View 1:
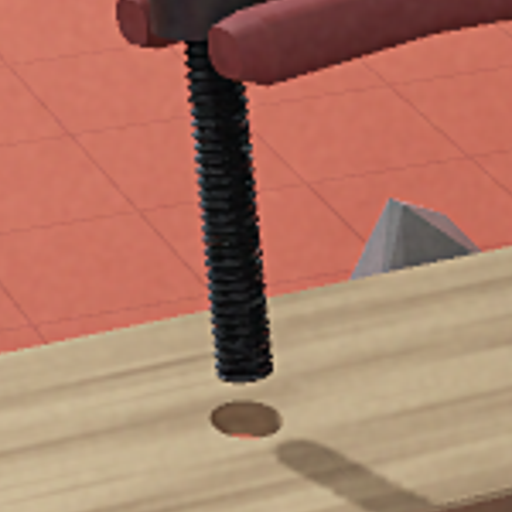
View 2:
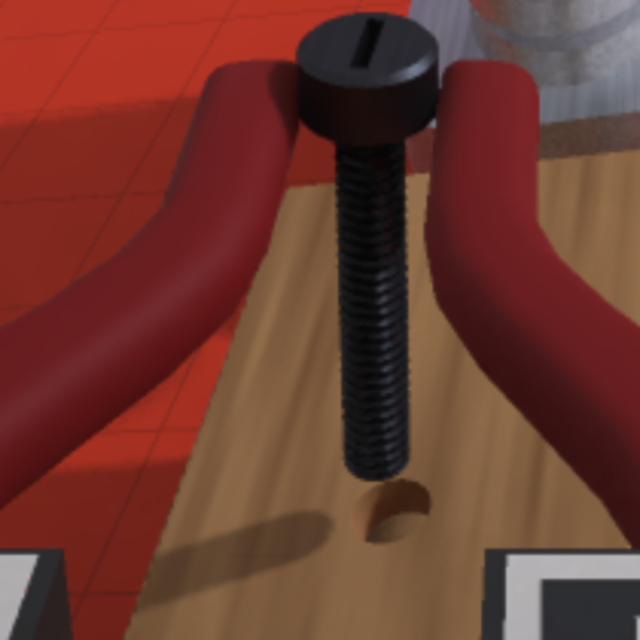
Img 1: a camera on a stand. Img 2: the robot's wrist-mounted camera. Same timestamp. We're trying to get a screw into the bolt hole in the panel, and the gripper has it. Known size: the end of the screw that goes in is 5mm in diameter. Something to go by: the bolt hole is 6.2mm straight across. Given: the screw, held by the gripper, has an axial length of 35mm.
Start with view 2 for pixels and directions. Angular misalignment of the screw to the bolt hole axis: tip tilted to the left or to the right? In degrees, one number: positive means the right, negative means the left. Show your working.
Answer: Tip at [377, 459]
30 mm back along its center line: [369, 108]
If it were straight, that would be at [274, 121]
The difference has a component of 93.5 px to the right
At about 15.03 px/mm, that's 93.5 / 15.03 = 6.2 mm
Its back end leans asin(6.2 / 30) = 12° that way, so its tip points to the left
Answer: -12
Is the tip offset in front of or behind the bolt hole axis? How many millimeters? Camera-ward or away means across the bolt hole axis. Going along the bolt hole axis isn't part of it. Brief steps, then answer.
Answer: View 2: tip at [377, 459], bolt hole at [390, 510]
View 1: tip at [244, 373], bolt hole at [246, 419]
Let g be the gap along the axis, d the offset away from view 2's camera, and s the offset to the right in view 2
s ≈ 0.1 mm
In view 2 it looks 3.7 mm out along the axis: 0.74 g + 0.68 d = 3.7
In view 1 it looks 3.8 mm out along the axis: 0.86 g - 0.4 d + 0.31 s = 3.8
Solving: g = 4.6 mm, d = 0.4 mm
Answer: 0.4 mm behind
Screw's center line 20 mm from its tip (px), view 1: [222, 144]
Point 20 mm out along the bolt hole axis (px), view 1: [257, 208]
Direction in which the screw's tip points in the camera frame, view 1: [0.12, 0.95, 0.30]
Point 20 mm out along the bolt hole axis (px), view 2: [326, 297]
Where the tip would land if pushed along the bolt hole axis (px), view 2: [391, 506]
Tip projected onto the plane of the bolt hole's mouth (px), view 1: [242, 421]
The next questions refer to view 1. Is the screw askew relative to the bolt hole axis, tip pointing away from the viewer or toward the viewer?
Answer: Toward
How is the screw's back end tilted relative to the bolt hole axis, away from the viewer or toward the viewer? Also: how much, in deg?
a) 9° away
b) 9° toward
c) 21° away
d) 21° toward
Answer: a
